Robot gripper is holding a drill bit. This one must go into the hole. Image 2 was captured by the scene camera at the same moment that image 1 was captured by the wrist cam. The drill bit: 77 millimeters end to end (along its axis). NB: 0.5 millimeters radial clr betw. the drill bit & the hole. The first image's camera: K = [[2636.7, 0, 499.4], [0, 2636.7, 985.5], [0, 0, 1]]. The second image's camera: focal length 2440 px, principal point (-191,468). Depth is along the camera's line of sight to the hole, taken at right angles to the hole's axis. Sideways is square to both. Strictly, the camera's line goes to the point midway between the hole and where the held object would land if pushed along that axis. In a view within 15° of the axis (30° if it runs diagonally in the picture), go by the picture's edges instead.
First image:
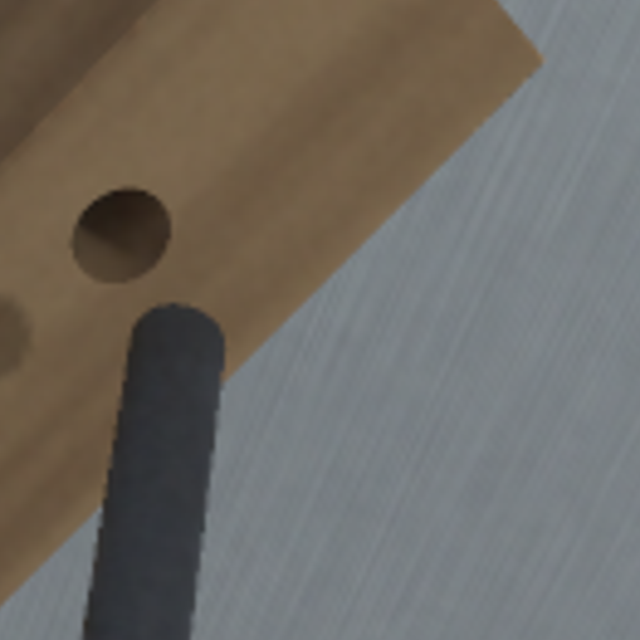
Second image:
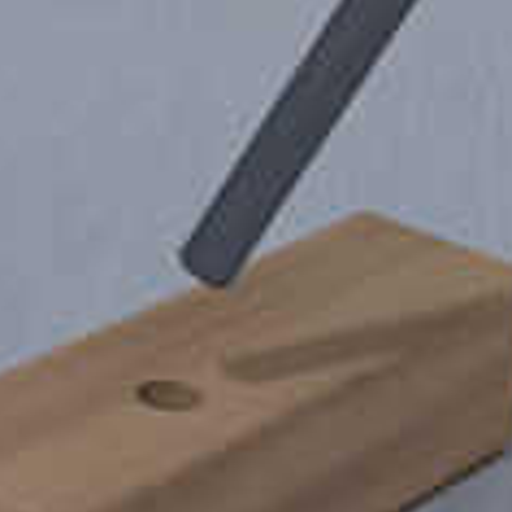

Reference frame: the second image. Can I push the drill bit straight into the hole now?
Not yet. Tilt the drill bit's rear end 25.0° left and 9.2° toward the camera, pivoting on its leading end. Shift the drill bit 1 mm left. Then slide it straight in.
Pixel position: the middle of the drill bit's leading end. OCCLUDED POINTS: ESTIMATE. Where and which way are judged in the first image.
(179,339)
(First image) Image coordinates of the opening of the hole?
(121,236)
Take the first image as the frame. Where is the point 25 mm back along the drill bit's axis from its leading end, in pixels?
(142,593)
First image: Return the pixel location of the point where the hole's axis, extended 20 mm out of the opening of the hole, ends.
(238,398)
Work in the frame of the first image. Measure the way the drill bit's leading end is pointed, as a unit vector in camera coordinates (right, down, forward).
[0.00, -0.74, 0.67]
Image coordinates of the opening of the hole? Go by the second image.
(170,395)
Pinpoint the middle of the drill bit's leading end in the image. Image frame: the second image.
(201,274)
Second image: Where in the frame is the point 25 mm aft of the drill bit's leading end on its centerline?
(344,52)
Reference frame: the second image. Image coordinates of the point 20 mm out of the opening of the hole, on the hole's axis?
(194,210)
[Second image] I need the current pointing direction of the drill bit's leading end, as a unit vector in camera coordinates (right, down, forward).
[-0.48, 0.80, 0.37]
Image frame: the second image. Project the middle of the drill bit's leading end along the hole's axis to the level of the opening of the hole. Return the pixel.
(184,398)
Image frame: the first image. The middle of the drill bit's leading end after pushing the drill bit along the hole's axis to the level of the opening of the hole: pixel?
(102,232)
